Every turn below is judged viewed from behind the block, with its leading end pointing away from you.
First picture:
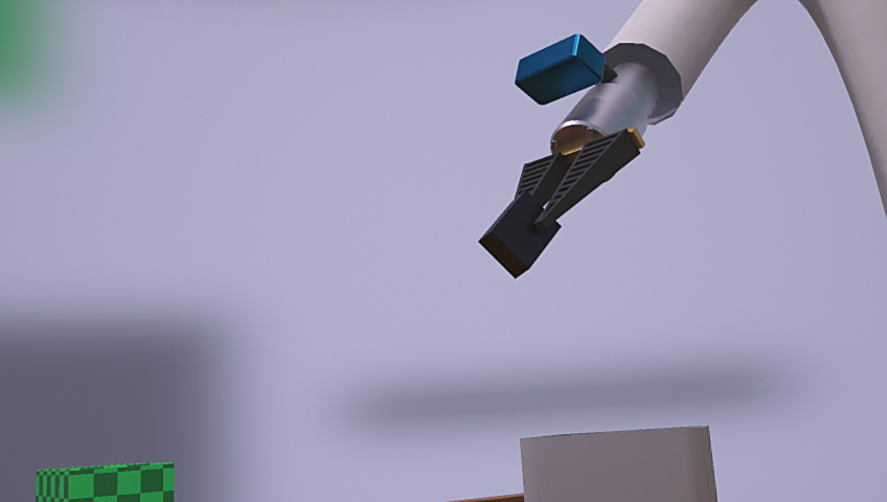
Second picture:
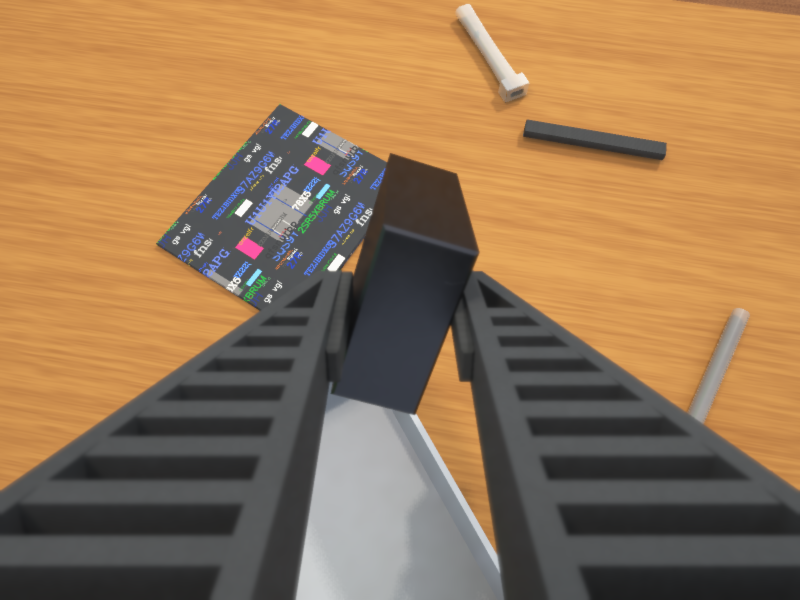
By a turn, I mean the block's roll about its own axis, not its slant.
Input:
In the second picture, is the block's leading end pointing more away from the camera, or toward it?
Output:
away
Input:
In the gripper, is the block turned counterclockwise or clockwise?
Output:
clockwise
